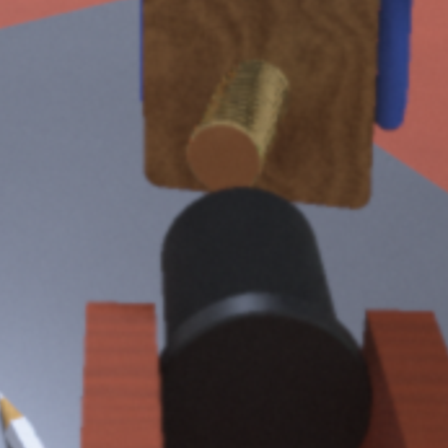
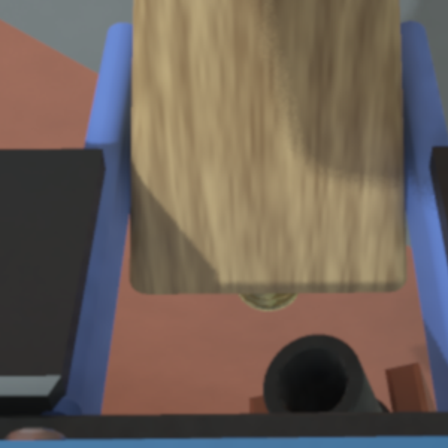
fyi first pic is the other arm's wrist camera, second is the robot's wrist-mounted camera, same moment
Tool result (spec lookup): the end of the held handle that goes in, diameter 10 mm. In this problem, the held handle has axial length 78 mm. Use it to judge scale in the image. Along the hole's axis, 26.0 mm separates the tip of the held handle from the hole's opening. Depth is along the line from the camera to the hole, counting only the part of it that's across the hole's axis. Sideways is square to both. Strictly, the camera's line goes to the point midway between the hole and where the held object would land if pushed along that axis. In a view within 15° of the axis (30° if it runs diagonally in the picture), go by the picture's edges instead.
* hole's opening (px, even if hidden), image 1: [239, 255]
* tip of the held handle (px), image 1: [224, 158]
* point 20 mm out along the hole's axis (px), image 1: [225, 168]
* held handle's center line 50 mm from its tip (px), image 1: [289, 22]
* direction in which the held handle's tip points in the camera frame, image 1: [-0.24, 0.25, -0.94]
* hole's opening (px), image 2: [311, 381]
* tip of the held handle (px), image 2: [268, 282]
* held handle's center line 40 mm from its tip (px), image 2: [267, 80]
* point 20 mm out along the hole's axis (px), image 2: [277, 315]
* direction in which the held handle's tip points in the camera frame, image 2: [0.00, 0.79, 0.62]
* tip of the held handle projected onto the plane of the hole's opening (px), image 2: [313, 370]
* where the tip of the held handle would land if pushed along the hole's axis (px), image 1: [241, 269]

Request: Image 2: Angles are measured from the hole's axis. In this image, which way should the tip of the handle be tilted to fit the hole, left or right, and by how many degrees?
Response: Right, 15 degrees

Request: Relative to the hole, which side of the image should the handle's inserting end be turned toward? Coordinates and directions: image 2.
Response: Right

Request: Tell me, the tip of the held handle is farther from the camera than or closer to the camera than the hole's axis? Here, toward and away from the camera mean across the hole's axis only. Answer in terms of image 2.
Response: farther

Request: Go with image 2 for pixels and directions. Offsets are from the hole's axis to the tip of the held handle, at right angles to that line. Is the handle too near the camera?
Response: No

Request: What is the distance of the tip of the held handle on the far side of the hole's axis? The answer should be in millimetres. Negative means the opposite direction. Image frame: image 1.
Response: 1.7

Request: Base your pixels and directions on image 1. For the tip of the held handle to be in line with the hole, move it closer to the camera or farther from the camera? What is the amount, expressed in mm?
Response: closer, 1.7 mm
